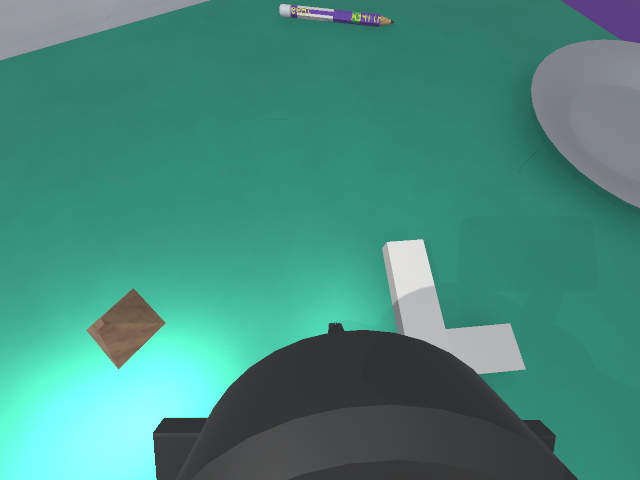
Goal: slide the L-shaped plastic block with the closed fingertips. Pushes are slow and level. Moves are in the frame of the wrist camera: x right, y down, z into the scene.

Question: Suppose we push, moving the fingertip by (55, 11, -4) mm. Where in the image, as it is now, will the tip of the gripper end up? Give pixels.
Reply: (431, 347)

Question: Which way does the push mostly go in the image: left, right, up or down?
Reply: right

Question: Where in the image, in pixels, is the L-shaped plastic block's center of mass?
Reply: (434, 318)

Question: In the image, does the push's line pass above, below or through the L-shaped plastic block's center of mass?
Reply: Below it

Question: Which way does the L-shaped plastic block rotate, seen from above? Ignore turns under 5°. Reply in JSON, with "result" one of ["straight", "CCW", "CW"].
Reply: {"result": "CCW"}

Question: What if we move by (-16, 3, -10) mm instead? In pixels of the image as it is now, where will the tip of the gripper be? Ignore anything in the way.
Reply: (305, 337)
